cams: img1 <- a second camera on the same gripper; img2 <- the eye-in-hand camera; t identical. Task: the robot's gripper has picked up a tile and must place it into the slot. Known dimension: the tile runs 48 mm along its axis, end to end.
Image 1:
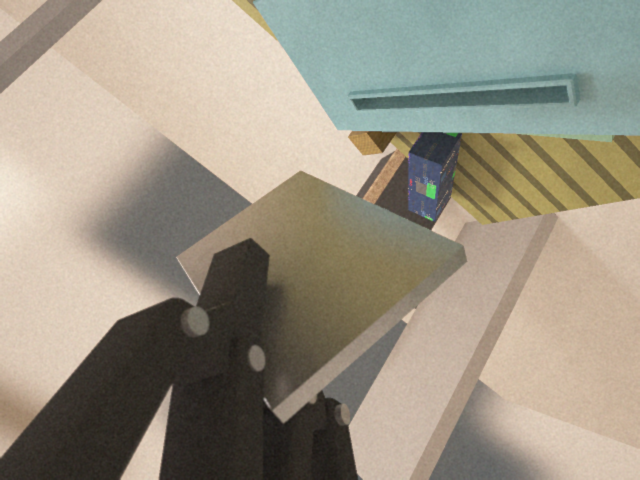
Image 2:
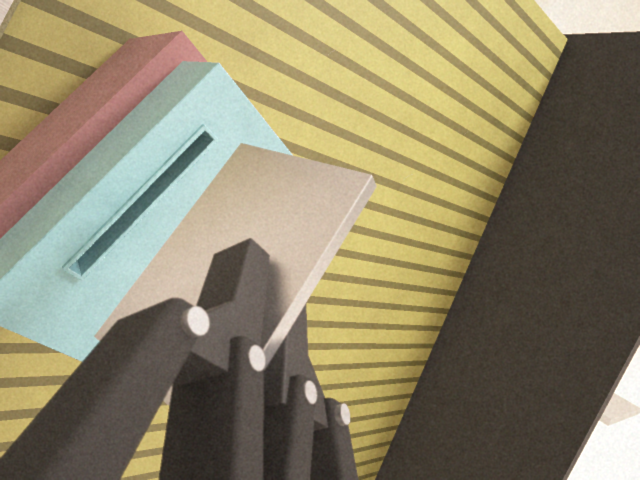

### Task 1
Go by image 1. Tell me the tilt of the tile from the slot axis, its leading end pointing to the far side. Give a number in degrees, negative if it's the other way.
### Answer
0
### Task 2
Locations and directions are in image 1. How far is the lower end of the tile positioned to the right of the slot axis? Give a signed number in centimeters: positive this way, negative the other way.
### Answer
-0.09
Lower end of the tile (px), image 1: (365, 204)
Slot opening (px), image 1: (438, 101)
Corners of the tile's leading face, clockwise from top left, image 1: (300, 169), (464, 245), (468, 261), (306, 181)
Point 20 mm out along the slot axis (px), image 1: (405, 151)
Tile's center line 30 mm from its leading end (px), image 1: (276, 272)
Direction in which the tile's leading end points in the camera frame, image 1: [0.77, -0.59, 0.24]
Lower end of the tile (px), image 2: (178, 235)
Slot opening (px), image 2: (144, 201)
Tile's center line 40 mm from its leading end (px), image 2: (276, 284)
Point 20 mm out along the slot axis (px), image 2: (158, 218)
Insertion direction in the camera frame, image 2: [-0.55, -0.34, 0.76]
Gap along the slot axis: 3.98 cm
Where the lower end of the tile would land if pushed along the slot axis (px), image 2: (147, 198)
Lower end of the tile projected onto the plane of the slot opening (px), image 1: (434, 101)
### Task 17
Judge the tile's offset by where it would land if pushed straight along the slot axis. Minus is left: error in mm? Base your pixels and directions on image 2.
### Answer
1.1 mm
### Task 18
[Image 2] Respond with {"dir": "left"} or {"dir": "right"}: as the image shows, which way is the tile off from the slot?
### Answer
{"dir": "right"}
